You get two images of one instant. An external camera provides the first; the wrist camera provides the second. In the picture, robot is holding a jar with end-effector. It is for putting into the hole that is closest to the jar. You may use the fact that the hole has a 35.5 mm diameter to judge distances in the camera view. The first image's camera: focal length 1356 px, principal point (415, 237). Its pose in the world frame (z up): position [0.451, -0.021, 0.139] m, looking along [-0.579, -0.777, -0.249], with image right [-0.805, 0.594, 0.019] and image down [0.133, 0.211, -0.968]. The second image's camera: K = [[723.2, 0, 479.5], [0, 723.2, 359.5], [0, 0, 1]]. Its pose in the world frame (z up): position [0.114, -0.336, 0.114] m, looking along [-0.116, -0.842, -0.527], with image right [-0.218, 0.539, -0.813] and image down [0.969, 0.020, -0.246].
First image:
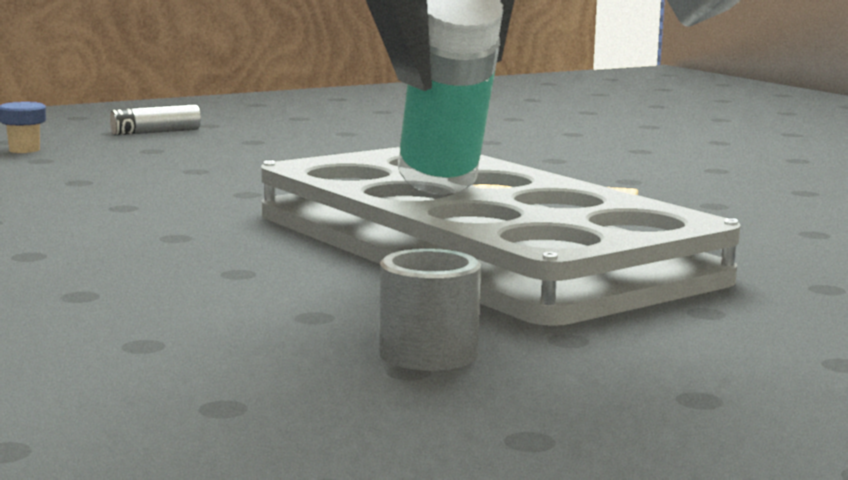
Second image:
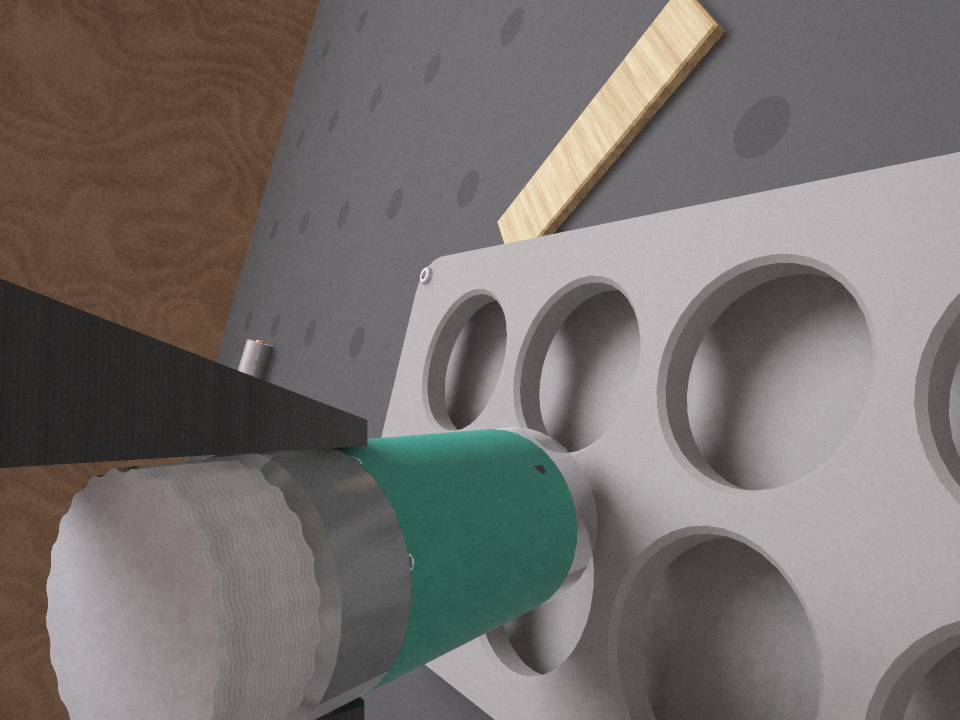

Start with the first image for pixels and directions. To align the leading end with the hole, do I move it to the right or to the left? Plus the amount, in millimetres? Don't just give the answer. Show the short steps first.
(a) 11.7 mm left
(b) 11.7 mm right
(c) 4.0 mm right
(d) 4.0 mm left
Leading end at (437, 172), hole at (407, 190)
Gap along the axis ≈ 6.3 mm
Pushed straight in, it lands at (436, 188)
Its miss has a component of 29.1 px to the right
Scale that way ≈ 2.48 px/mm
Offset = 29.1 / 2.48 = 11.7 mm
Answer: a
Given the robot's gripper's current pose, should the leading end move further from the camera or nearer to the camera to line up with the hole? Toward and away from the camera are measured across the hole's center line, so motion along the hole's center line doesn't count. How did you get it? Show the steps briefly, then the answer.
The first image: leading end at (437, 172), hole at (407, 190)
The second image: leading end at (523, 512), hole at (526, 577)
Let g be the gap along the axis, d the offset away from the first image's camera, and s the offset to the right in the first image
s ≈ 11.7 mm
In the first image it looks 7.3 mm out along the axis: 0.98 g + 0.21 d = 7.3
In the second image it looks -11.6 mm across the axis (down is positive): -0.75 d - 0.67 s = -11.6
Solving: g = 6.4 mm, d = 5.0 mm
Answer: Nearer
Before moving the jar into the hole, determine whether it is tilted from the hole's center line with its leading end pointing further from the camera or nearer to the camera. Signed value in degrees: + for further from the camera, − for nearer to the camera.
25
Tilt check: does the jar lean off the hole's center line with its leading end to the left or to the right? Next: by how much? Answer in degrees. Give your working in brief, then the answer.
Leading end at (437, 172)
50 mm back along its center line: (452, 68)
If it were straight, that would be at (439, 48)
The difference has a component of 11.8 px to the right
At about 2.59 px/mm, that's 11.8 / 2.59 = 4.6 mm
Its back end leans asin(4.6 / 50) = 5° that way, so its leading end points to the left
Answer: Left, 5°
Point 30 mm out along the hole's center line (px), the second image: (391, 562)
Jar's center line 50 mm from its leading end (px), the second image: (330, 566)
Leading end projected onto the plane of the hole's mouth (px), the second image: (548, 517)
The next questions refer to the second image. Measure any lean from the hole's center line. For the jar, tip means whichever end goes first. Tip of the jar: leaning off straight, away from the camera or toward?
Away
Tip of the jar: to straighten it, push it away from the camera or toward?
Toward
